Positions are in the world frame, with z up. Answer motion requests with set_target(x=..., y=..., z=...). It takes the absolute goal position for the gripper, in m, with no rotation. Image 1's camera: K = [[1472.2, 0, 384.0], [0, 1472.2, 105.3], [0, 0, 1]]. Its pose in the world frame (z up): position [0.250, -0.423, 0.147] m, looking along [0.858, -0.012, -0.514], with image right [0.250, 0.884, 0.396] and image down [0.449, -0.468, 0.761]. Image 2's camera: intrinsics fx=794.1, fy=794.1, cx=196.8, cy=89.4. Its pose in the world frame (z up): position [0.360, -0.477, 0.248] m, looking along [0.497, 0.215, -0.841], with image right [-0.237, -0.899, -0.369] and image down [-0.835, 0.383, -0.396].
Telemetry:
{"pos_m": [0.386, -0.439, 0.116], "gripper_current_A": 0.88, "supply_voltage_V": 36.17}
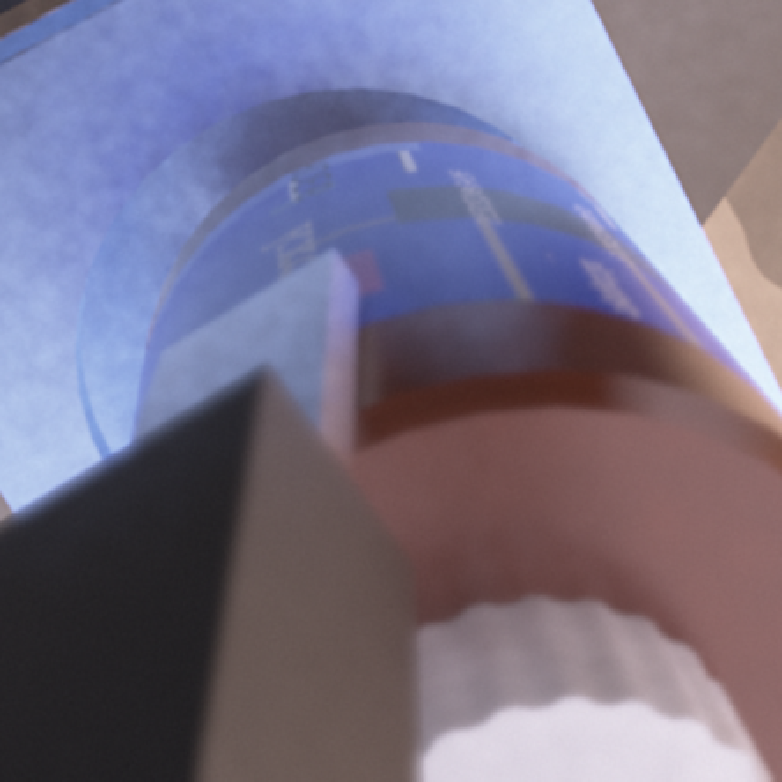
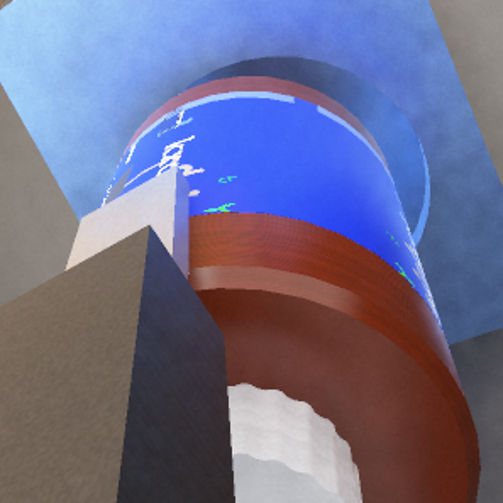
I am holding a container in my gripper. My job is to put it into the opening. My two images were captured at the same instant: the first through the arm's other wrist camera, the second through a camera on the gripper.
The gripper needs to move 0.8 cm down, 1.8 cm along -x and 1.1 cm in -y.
set_target(x=0.368, y=-0.450, z=0.108)
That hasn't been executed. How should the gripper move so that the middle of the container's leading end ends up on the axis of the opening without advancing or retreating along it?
set_target(x=0.384, y=-0.445, z=0.114)
